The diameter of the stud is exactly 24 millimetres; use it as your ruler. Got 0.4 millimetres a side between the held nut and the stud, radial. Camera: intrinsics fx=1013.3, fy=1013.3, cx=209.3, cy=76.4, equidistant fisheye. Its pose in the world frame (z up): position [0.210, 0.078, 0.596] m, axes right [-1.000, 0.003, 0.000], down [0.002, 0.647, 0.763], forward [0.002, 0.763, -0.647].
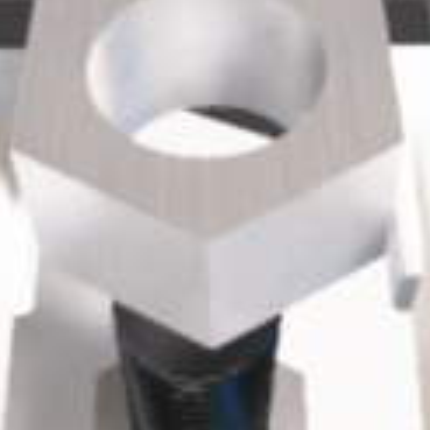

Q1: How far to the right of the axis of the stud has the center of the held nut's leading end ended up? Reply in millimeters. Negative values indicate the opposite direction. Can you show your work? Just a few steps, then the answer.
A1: Leading end at [212, 183], stud at [196, 301]
Gap along the axis ≈ 23.5 mm
Pushed straight on, it lands at [212, 279]
Its miss has a component of 16.4 px to the right
Scale that way ≈ 7.34 px/mm
Offset = 16.4 / 7.34 = 2.2 mm
Answer: +2.2

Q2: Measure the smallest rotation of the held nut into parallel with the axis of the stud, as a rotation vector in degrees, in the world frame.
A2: [-3, 0, -2]

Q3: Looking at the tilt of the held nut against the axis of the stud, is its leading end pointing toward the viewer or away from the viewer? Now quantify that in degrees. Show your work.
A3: If it were straight, the held nut would be seen about 34° from end-on
It's seen about 37° from end-on
Its tail end leans 37 - 34 = 3° away from the viewer, so its leading end points toward the viewer
Answer: Toward, 3°

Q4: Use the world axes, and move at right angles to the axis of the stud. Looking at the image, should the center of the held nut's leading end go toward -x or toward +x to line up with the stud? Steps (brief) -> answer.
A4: Move to the right ≈ -2.2 mm, along [-1.00, 0.00, -0.02]
Move away from the viewer ≈ -3.3 mm, along [0.02, 0.00, -1.00]
x: -2.2 × -1.0 + -3.3 × 0.02 = 2.1 mm
Answer: +x

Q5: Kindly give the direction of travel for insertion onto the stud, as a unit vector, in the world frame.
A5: [0.00, 1.00, 0.00]

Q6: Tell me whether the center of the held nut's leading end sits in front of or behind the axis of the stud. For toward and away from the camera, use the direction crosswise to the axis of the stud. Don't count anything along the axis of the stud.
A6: Behind

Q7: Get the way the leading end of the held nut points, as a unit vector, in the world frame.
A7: [-0.03, 1.00, 0.06]
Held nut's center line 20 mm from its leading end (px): [207, 65]
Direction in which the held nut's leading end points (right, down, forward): [0.03, 0.69, 0.73]
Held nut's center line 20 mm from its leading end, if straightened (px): [212, 73]
